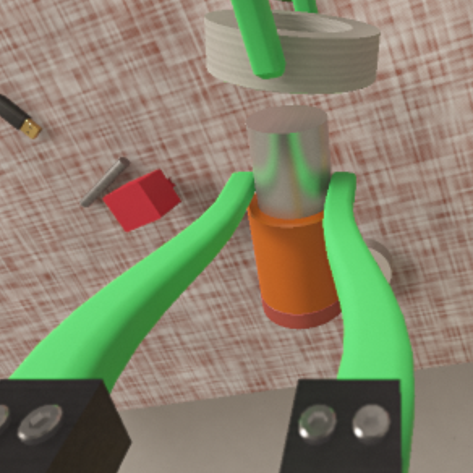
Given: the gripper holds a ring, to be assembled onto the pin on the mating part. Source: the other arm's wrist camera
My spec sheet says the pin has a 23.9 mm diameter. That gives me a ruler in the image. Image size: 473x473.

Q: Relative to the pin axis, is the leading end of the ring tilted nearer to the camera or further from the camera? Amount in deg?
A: nearer, 1°

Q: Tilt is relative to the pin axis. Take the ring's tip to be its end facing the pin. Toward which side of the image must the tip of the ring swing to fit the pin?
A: Right

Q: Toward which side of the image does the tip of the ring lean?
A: Left

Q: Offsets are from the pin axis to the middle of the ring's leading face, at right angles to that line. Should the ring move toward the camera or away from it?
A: toward

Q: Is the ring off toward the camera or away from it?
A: away
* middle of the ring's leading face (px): (294, 71)
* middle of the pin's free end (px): (287, 118)
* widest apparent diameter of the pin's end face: 82 px
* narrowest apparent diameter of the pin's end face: 28 px
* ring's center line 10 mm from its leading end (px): (295, 36)
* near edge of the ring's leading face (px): (298, 94)
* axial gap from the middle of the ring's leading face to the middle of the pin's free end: 13.0 mm
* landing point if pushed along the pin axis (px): (298, 113)
